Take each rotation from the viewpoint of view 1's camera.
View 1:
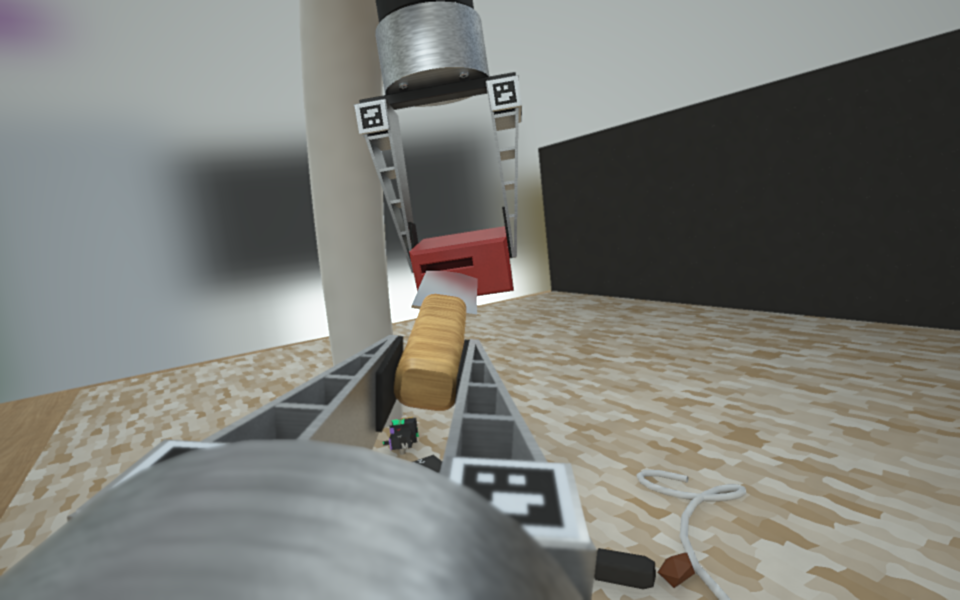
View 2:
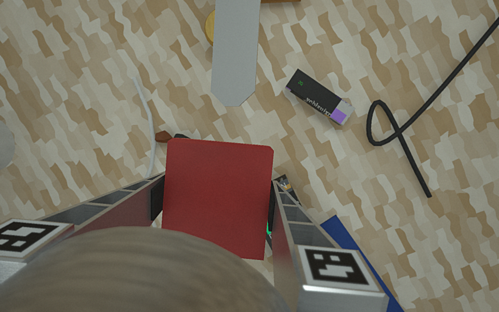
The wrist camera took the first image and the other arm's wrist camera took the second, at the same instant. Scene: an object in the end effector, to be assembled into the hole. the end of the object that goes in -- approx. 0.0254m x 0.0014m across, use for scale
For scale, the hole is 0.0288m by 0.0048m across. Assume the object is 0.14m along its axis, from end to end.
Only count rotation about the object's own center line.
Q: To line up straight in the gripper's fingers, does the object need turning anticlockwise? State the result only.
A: Yes
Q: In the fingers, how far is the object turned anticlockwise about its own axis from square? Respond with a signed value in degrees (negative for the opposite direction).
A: -6
